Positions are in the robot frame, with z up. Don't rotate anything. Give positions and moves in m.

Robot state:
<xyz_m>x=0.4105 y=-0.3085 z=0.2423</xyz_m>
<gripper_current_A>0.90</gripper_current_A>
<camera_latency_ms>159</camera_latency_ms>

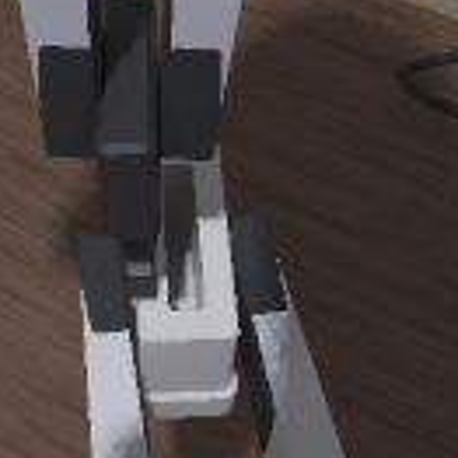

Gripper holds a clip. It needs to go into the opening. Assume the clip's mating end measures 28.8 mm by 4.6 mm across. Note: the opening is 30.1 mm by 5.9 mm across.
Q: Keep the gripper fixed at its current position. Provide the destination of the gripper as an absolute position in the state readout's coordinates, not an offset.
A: x=0.4105 y=-0.3085 z=0.2423
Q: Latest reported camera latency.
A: 159 ms
